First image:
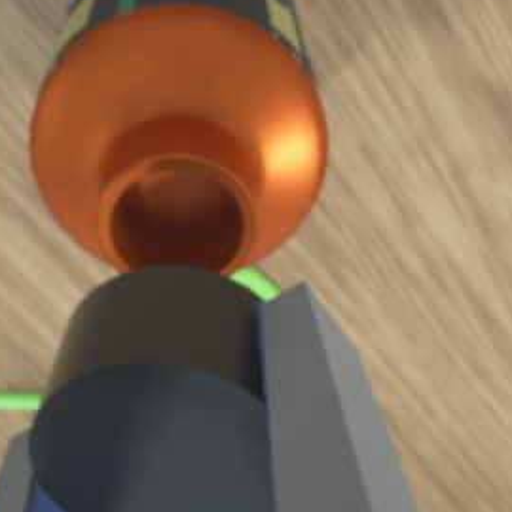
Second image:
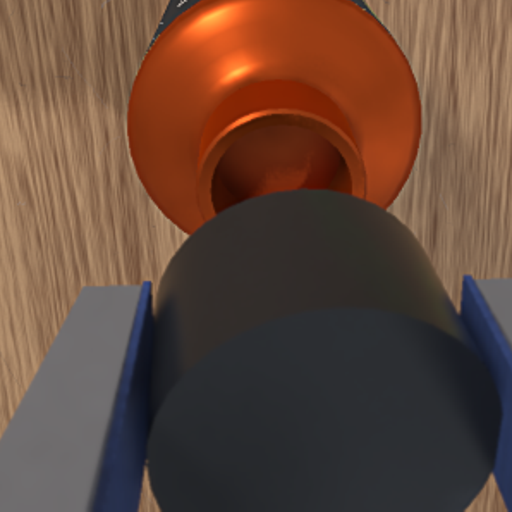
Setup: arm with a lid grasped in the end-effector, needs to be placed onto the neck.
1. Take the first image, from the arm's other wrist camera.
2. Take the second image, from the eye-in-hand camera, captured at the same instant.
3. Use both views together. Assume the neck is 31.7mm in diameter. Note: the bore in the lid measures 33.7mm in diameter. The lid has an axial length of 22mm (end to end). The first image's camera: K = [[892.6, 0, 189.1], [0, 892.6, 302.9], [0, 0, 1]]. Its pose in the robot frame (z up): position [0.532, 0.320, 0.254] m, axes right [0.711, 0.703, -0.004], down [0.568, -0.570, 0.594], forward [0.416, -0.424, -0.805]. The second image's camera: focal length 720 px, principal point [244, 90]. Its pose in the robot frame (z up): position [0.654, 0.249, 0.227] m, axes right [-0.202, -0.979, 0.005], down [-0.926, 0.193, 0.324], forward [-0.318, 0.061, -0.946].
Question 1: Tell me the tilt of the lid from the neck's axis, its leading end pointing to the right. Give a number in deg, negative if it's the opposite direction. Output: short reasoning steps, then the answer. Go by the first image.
Leading end at [179, 362]
20 mm back along its center line: [163, 453]
If it were straight, that would be at [177, 455]
The difference has a component of 13.8 px to the left
At about 7.11 px/mm, that's 13.8 / 7.11 = 1.9 mm
Its tail end leans asin(1.9 / 20) = 5° that way, so its leading end points to the right
Answer: 5

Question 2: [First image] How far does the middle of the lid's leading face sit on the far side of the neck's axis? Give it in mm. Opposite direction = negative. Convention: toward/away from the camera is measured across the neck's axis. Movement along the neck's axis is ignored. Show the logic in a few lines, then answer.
The first image: leading end at [179, 362], neck at [176, 229]
The second image: leading end at [296, 311], neck at [281, 191]
Let g be the gap along the axis, d the offset away from the first image's camera, and s the offset to the right in the first image
s ≈ 1.0 mm
In the first image it looks 21.1 mm out along the axis: 0.53 g + 0.85 d = 21.1
In the second image it looks 15.9 mm out along the axis: 0.45 g - 0.66 d - 0.6 s = 15.9
Solving: g = 38.2 mm, d = 1.0 mm
Answer: 1.0
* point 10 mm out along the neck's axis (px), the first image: [175, 258]
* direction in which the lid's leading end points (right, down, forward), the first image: [0.10, -0.59, 0.80]
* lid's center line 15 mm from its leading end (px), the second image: [315, 399]
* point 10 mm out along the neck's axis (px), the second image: [284, 217]
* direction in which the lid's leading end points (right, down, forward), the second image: [-0.08, -0.38, 0.92]
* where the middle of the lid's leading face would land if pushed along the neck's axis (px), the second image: [281, 183]
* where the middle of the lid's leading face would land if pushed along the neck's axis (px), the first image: [181, 235]
